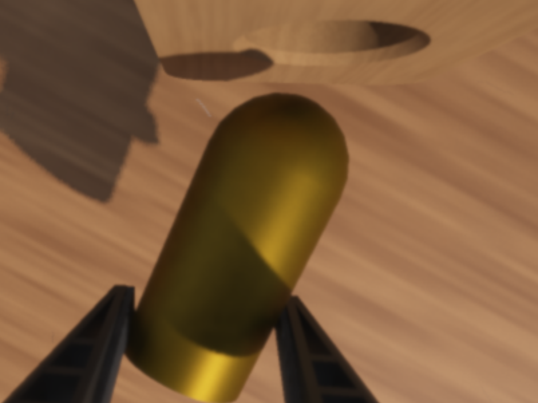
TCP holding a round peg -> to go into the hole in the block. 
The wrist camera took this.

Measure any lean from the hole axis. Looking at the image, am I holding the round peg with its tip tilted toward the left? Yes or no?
No

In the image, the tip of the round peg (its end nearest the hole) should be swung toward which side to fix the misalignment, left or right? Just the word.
left

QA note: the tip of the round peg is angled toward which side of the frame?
Right

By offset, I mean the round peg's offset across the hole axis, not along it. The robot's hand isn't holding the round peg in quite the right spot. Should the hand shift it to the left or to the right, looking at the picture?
It should shift it to the right.

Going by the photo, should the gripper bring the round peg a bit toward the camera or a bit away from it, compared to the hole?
A bit toward the camera, 2 mm.

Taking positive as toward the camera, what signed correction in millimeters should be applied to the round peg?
+2 mm
